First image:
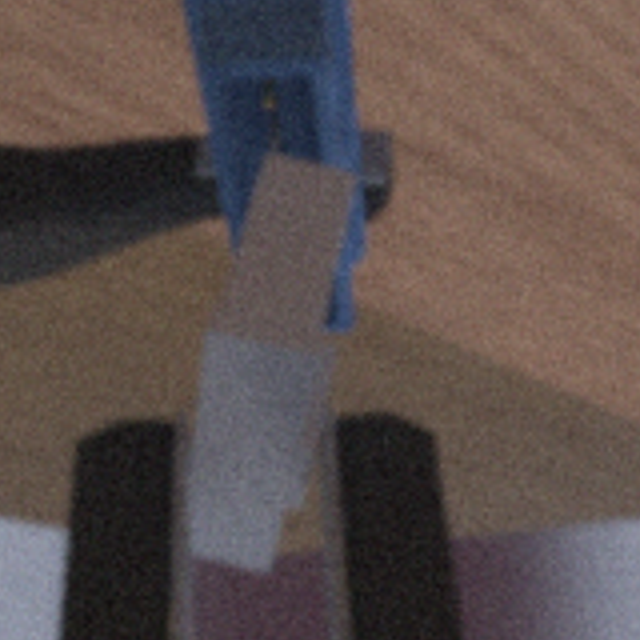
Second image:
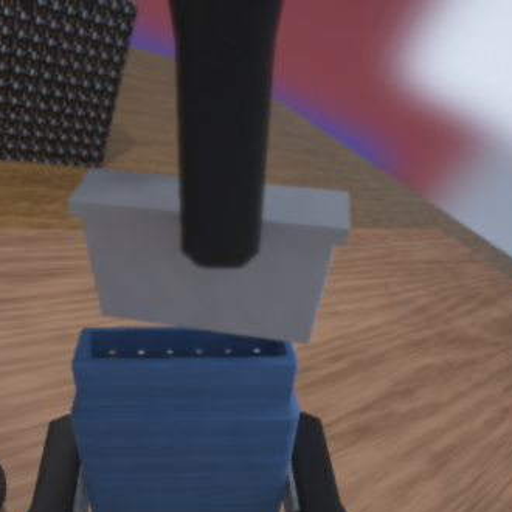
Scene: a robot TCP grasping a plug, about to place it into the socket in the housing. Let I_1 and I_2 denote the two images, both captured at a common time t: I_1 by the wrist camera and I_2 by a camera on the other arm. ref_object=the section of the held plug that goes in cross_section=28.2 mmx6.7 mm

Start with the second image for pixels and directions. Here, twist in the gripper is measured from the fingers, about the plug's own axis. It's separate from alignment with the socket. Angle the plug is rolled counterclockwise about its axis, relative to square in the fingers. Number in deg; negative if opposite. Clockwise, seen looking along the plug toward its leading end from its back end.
-6.5
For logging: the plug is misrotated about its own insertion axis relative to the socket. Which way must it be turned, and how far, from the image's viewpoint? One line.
counterclockwise 12.7 degrees
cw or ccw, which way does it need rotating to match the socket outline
ccw
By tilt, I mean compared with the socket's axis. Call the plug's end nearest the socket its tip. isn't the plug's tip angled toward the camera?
no
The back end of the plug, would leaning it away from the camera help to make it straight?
Yes
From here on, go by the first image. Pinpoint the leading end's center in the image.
(288, 285)
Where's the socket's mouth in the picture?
(283, 216)
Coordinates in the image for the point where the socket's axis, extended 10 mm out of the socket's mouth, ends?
(284, 311)
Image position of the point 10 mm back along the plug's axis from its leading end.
(263, 385)
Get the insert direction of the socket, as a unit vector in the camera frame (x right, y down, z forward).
[0.02, -0.77, 0.64]
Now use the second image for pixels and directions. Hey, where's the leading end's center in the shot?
(206, 314)
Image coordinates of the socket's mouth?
(184, 343)
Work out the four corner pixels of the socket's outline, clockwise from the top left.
(88, 330), (280, 328), (288, 356), (80, 358)
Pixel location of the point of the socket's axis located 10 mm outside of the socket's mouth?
(183, 280)
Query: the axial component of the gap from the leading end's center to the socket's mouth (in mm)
4.8
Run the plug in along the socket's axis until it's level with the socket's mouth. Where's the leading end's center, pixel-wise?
(205, 342)
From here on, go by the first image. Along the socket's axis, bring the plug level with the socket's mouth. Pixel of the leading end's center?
(288, 242)
